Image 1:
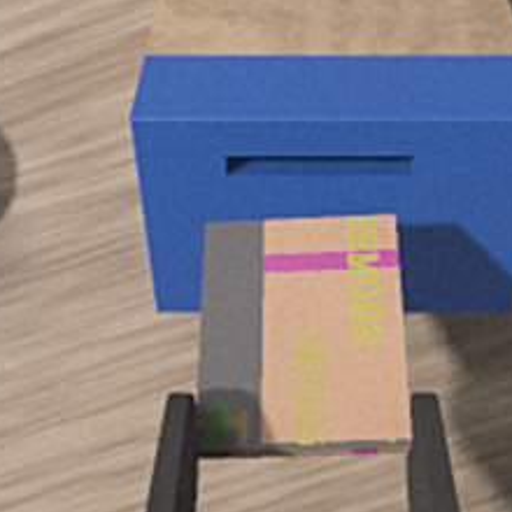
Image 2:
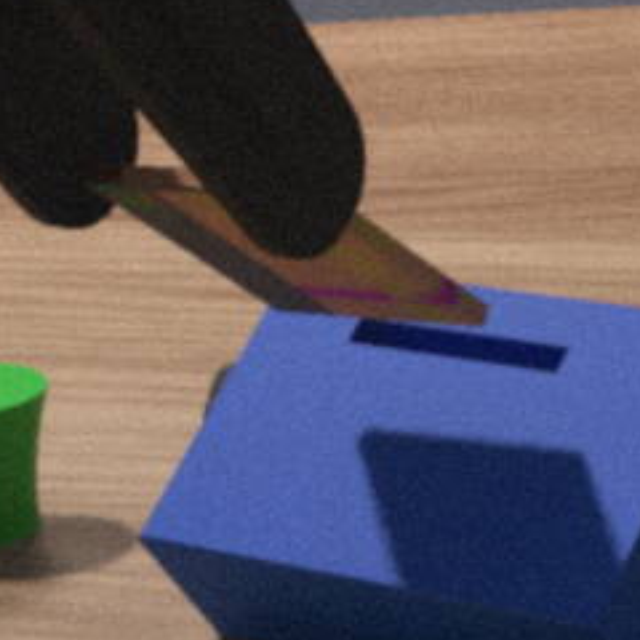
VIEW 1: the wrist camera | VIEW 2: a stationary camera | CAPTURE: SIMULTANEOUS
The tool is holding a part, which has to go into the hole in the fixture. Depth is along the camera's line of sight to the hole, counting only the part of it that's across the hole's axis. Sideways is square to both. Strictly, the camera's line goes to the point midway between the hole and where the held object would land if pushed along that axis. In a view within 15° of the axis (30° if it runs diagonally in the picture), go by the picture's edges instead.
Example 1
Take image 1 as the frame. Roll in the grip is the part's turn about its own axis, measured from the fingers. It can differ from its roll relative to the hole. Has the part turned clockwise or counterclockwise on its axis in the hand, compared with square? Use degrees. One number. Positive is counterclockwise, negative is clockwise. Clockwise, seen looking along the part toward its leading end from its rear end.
3
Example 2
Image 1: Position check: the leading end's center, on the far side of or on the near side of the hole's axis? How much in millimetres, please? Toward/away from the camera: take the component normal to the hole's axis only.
2.7 mm to the far side
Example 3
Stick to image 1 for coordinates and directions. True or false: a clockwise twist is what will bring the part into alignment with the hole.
True
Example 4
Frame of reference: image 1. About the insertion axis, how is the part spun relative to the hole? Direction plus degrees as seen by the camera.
CCW 3°
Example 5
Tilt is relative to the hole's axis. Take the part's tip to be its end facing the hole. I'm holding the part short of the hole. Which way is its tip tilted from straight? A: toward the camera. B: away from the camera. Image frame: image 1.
A
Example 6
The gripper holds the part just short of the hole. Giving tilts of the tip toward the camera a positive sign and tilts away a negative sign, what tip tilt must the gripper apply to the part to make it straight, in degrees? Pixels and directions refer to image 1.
-15°
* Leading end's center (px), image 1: (300, 223)
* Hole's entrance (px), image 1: (319, 165)
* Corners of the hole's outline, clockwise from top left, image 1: (224, 156), (414, 156), (412, 175), (226, 175)
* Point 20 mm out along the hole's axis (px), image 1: (321, 261)
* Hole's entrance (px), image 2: (456, 344)
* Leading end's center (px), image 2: (382, 309)
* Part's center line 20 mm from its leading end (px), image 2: (265, 229)
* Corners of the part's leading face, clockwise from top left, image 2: (284, 292), (490, 306), (485, 328), (278, 312)
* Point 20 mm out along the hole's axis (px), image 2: (364, 217)
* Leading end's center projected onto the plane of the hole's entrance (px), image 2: (423, 364)
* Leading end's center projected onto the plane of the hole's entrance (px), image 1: (300, 183)
